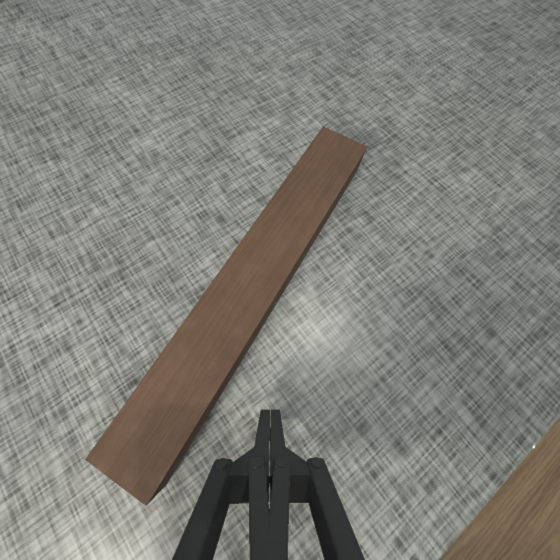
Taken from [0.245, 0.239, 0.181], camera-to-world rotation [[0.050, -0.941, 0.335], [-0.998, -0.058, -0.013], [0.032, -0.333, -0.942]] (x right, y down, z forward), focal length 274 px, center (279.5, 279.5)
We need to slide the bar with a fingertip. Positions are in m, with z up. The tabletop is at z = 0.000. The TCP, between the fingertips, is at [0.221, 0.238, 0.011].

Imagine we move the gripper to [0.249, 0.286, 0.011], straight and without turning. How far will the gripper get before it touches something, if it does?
About 0.025 m

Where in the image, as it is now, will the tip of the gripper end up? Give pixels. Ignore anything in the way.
[190, 364]

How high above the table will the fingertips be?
0.011 m

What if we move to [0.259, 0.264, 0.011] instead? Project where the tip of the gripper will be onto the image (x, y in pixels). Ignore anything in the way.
[231, 348]

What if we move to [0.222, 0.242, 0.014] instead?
[263, 420]

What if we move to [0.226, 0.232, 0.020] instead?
[281, 414]
